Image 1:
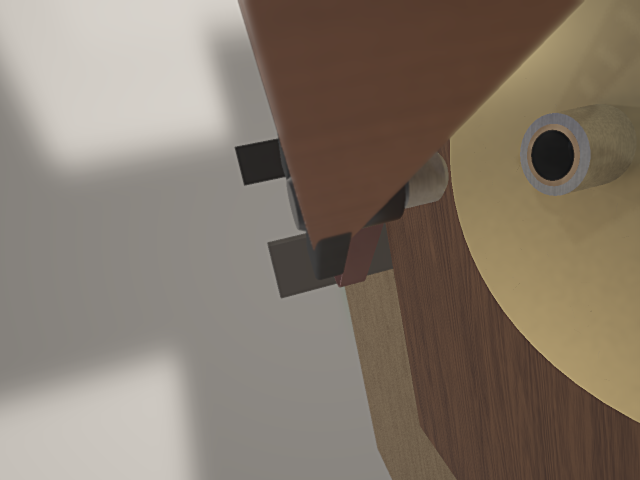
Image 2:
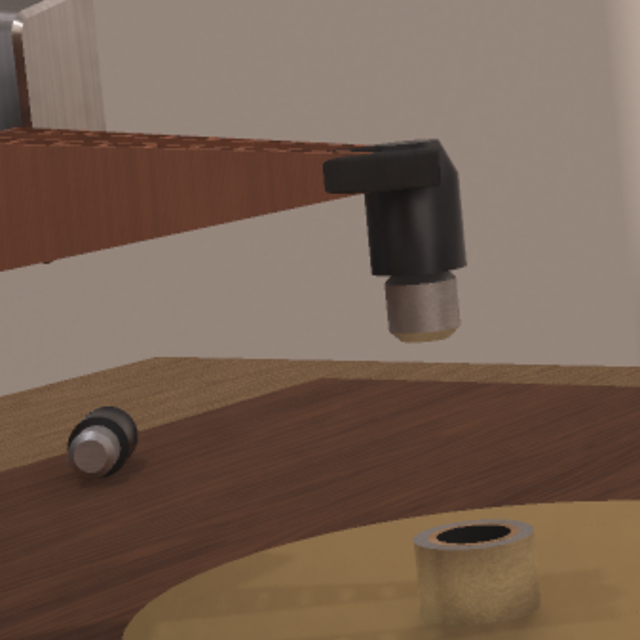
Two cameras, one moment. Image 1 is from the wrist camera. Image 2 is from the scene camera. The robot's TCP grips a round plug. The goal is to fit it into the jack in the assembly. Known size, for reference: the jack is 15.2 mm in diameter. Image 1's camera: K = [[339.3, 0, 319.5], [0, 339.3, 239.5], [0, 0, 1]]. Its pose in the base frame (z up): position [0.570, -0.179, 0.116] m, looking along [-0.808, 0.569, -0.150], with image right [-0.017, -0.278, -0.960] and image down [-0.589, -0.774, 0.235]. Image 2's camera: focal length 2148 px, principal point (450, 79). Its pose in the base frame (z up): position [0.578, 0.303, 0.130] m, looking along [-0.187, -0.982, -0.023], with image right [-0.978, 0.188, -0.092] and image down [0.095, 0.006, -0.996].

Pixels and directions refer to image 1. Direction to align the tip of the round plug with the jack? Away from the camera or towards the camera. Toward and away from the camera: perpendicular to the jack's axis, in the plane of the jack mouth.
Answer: Away
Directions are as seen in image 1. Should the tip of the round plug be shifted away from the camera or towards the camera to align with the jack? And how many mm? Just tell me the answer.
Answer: Away, 5.5 mm
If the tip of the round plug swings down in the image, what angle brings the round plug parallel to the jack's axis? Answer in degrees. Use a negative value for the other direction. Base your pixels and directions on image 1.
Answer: 0
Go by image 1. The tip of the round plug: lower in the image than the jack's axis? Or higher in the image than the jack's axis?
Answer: Higher
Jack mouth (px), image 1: (551, 155)
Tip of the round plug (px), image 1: (437, 172)
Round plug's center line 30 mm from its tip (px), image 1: (329, 197)
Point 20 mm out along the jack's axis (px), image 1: (492, 169)
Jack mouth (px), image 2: (473, 534)
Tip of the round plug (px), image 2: (425, 338)
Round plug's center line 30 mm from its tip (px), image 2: (411, 190)
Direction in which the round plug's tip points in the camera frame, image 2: [0.09, 1.00, 0.02]
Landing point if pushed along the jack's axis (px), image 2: (444, 536)
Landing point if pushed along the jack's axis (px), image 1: (566, 143)
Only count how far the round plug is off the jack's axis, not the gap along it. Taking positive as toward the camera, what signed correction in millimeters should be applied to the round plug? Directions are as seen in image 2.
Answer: +0.8 mm
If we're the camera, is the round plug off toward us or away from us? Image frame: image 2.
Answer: away from us
